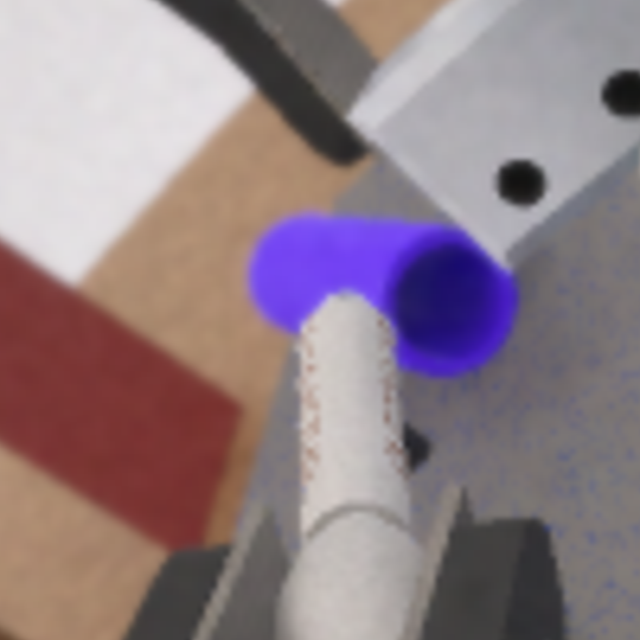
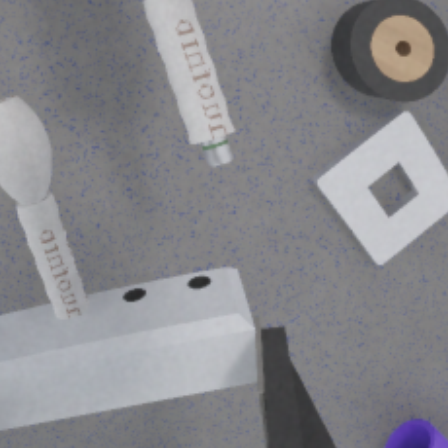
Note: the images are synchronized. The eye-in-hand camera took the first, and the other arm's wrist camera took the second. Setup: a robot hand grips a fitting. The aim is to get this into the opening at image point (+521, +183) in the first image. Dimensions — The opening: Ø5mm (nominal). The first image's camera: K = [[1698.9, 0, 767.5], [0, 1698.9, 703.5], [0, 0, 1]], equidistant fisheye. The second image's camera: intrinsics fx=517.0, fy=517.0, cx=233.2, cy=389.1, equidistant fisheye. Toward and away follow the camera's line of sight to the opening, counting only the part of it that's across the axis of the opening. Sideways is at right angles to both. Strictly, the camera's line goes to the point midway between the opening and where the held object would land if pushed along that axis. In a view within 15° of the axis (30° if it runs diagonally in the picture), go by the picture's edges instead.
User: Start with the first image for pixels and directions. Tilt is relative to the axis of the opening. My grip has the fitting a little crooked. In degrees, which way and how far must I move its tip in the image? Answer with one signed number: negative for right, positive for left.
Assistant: -14°
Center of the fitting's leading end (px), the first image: [345, 312]
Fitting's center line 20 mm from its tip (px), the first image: [352, 453]
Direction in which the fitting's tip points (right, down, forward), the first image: [-0.22, -0.69, 0.69]
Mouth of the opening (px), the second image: [199, 282]
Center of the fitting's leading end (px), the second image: [221, 163]
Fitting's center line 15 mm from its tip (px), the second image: [193, 80]
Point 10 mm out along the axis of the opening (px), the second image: [191, 240]
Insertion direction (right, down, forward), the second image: [0.12, 0.71, 0.70]
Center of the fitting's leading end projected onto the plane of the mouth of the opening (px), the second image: [239, 295]
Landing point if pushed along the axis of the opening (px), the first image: [411, 175]
